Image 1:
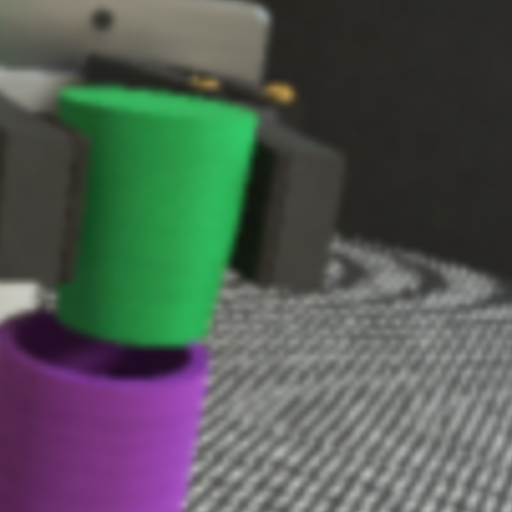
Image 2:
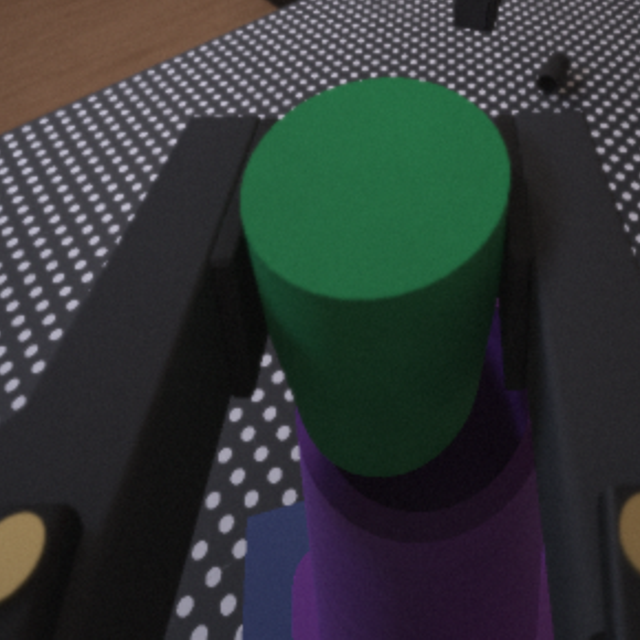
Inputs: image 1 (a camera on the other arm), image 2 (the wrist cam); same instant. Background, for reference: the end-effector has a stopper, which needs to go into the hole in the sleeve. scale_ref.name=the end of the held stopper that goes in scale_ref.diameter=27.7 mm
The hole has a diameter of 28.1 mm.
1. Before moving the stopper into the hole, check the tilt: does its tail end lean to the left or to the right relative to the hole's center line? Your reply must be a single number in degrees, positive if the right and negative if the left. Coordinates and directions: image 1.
-1
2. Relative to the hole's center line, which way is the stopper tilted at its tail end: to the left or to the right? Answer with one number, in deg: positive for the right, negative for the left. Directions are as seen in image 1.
-1
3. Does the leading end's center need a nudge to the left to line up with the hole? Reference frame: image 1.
Yes
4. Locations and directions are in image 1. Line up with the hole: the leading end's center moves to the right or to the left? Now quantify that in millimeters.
4 mm left
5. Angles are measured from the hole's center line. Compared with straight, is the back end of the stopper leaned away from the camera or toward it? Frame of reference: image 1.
Away from the camera
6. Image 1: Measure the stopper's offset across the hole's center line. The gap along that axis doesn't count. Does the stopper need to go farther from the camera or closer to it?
Closer to the camera, by 2 mm.
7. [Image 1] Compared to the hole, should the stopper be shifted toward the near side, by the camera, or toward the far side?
Toward the near side, 2 mm.
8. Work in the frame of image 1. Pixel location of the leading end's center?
[132, 320]
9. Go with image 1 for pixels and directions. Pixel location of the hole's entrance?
[102, 343]
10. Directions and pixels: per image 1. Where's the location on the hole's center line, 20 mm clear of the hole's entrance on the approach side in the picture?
[119, 217]
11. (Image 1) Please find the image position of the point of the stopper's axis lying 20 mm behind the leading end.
[147, 192]
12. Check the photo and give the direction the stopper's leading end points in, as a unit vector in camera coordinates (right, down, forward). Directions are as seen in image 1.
[-0.09, 0.95, 0.30]
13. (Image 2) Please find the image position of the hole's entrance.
[425, 378]
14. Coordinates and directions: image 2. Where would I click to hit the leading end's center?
[389, 364]
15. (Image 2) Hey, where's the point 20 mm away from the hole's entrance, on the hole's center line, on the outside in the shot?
[422, 263]
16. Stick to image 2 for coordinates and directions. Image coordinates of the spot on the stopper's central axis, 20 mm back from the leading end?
[383, 254]
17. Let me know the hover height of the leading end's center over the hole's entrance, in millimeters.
4
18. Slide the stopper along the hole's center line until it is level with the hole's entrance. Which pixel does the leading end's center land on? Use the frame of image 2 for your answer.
[390, 383]
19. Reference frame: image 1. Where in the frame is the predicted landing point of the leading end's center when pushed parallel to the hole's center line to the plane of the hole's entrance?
[128, 342]
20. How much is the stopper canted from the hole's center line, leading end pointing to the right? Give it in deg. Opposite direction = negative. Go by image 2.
0
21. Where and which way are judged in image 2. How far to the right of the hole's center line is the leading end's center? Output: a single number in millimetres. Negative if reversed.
-5
